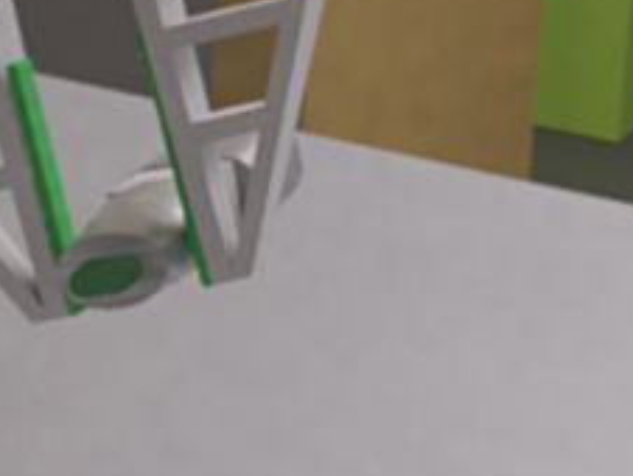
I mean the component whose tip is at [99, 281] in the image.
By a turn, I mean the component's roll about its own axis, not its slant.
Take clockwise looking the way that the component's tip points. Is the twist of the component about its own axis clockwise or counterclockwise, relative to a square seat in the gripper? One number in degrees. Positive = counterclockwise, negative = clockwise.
5
